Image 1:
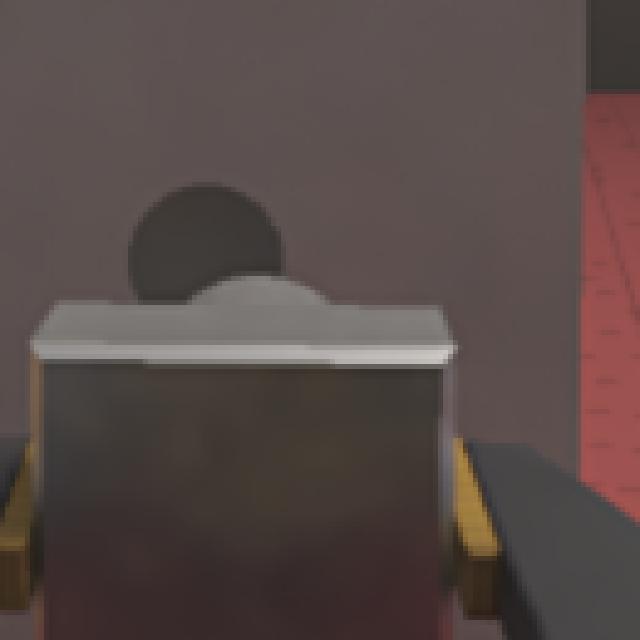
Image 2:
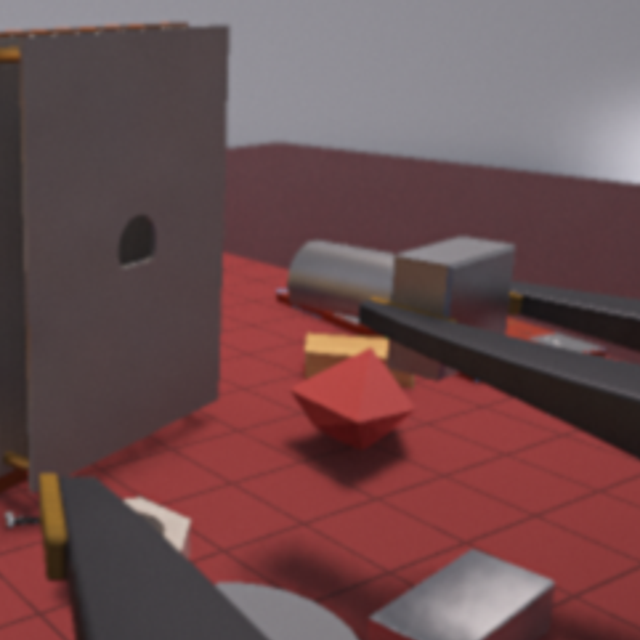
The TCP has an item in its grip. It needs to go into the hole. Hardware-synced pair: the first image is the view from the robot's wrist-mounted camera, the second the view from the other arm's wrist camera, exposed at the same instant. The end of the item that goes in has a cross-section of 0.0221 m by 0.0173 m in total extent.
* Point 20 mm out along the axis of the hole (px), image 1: (220, 290)
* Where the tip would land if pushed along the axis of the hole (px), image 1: (201, 266)
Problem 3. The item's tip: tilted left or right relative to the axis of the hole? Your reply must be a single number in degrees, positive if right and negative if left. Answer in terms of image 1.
9
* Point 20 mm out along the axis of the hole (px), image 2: (186, 254)
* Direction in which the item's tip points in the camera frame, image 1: [0.09, -0.08, 0.99]
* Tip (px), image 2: (310, 277)
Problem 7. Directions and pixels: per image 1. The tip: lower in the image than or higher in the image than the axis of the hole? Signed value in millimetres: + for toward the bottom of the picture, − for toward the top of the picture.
0.6
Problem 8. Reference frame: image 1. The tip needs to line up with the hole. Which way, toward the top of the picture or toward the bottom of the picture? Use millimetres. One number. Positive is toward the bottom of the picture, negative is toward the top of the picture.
-0.6
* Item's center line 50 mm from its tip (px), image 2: (475, 312)
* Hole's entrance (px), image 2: (138, 246)
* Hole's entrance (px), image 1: (205, 262)
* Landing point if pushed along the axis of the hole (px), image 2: (137, 248)
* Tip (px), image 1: (259, 380)
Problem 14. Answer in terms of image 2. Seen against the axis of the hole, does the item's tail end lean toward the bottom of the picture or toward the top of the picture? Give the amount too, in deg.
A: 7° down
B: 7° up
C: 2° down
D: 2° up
C
